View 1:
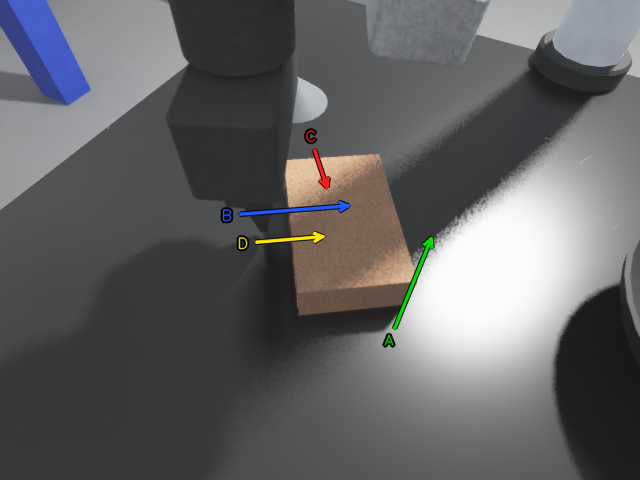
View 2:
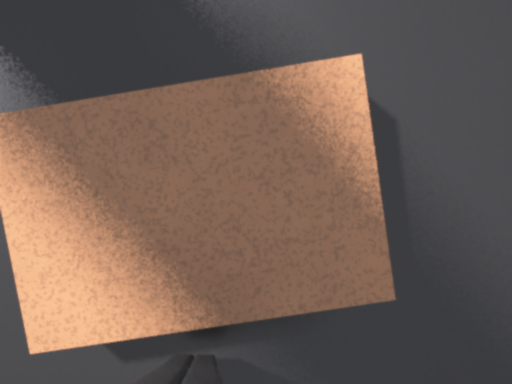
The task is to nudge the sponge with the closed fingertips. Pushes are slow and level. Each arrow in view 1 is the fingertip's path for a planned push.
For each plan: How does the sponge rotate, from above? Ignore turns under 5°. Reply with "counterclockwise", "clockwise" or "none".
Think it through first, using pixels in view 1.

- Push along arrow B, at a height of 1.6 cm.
Center of mass: (341, 228)
Path: (240, 214) to (347, 205)
Looking along the push, its line passes 1.9 cm left of the center of mass.
Pushing on the left turns it clockwise.
Answer: clockwise
